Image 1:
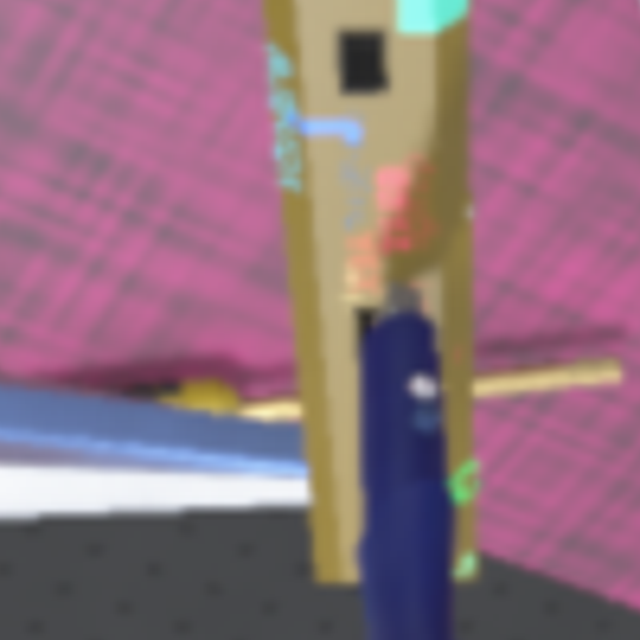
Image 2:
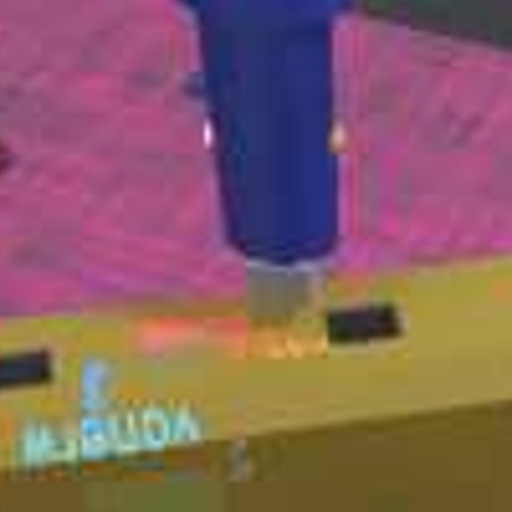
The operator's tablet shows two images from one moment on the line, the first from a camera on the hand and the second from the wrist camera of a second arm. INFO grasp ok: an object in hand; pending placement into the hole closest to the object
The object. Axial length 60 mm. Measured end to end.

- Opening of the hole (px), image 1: (377, 334)
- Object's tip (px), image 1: (396, 305)
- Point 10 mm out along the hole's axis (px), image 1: (376, 427)
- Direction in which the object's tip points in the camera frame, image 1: [-0.05, -0.80, 0.60]
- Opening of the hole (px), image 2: (362, 324)
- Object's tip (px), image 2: (286, 291)
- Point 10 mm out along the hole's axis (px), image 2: (358, 214)
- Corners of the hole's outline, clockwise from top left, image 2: (325, 313), (392, 304), (400, 335), (331, 344)
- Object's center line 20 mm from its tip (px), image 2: (265, 40)
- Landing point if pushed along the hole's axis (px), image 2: (288, 317)
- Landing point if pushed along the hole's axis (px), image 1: (396, 282)

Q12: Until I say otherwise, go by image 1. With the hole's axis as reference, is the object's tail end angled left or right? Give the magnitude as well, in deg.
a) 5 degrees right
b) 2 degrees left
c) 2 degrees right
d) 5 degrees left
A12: c

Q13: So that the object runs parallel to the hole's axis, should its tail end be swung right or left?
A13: Left

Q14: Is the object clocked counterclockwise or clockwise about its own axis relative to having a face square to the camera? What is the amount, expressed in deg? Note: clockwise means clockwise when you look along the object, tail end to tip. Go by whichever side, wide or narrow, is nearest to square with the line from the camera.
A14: Hard to tell from this view: probably between 41 degrees clockwise and 5 degrees clockwise. I'd look again from closer, or from another side.

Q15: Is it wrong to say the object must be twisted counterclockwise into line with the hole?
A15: No

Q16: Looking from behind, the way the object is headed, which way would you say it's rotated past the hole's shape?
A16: Clockwise.

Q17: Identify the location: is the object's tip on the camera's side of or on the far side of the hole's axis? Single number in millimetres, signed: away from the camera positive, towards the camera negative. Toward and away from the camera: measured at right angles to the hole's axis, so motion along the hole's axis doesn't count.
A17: -5.0

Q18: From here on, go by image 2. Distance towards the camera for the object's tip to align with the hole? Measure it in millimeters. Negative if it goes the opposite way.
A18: +1.0

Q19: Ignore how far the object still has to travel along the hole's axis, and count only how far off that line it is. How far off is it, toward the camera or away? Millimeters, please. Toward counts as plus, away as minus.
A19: -1.0 mm
